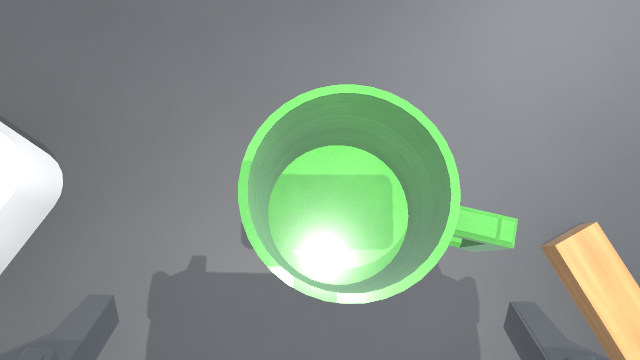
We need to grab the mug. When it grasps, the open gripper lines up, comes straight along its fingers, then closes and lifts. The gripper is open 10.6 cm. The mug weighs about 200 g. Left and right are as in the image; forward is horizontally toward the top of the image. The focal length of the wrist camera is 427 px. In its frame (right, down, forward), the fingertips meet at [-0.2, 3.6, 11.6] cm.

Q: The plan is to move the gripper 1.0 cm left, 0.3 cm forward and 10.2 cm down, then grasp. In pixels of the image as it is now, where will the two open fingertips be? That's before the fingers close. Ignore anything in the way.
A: [187, 282] and [397, 285]

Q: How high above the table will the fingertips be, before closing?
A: 0.8 cm

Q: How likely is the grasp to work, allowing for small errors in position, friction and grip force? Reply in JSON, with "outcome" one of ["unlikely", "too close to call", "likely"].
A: {"outcome": "unlikely"}
